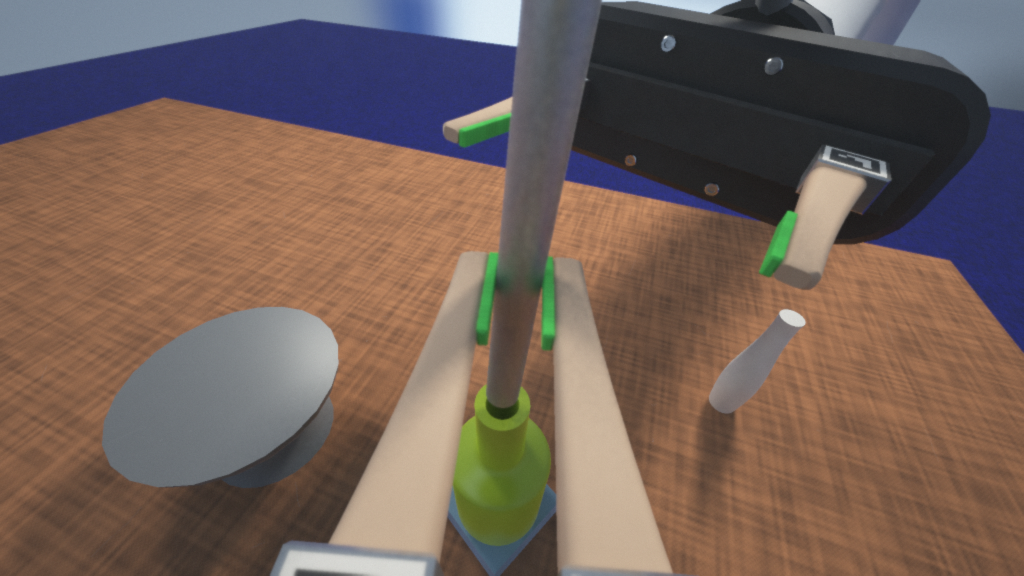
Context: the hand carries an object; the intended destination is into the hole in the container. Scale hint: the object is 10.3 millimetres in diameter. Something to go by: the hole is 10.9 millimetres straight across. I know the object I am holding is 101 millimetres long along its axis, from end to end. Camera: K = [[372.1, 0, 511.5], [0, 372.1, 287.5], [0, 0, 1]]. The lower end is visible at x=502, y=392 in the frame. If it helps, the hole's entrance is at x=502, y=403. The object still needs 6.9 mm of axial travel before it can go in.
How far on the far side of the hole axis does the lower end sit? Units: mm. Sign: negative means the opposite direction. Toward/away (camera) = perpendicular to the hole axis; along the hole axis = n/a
0.0

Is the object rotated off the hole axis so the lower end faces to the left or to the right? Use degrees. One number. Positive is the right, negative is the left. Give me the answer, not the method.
-3

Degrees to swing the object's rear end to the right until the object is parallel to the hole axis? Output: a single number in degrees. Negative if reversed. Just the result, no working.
-3

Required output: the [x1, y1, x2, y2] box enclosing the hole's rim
[485, 388, 519, 419]

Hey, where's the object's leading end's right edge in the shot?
x=519, y=393

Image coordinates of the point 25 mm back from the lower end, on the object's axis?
x=509, y=342

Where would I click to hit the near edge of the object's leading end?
x=501, y=407

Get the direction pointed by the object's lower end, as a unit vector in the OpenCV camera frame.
[-0.10, 0.71, 0.69]

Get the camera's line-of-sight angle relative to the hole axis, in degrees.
29

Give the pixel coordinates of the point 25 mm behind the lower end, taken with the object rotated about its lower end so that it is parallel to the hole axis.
x=504, y=341

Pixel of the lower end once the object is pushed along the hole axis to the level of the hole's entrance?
x=502, y=403

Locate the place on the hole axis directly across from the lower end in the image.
x=503, y=392
